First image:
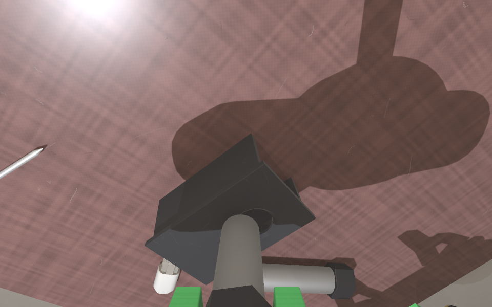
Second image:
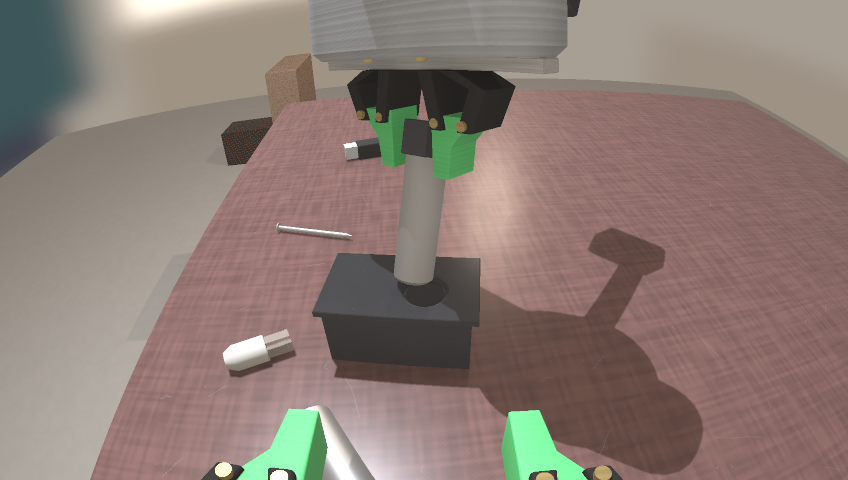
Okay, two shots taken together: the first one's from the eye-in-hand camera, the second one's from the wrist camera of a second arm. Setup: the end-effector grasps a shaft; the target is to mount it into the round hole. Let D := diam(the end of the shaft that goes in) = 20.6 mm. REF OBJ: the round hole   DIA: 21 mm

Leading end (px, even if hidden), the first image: (240, 230)
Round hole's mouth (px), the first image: (255, 225)
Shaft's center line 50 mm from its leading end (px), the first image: (238, 289)
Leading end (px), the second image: (413, 279)
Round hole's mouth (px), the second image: (424, 290)
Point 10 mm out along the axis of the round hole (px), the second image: (424, 275)
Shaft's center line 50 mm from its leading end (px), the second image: (423, 184)
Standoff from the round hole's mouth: 3 mm
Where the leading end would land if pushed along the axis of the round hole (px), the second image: (413, 283)
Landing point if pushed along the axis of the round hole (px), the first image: (240, 226)
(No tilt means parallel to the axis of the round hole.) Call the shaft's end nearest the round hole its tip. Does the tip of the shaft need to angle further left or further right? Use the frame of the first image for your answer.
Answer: Further left
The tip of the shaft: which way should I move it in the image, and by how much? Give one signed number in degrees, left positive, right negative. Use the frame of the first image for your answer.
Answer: 4.0°
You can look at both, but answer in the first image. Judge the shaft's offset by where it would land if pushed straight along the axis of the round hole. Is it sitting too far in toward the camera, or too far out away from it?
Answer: Too far in toward the camera
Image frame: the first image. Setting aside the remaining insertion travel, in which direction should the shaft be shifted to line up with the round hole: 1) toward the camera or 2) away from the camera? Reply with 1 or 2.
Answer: 2
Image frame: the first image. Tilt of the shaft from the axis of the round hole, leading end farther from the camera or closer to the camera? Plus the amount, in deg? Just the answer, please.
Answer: Farther, 19.5°
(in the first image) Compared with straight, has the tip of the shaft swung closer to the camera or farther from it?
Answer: farther
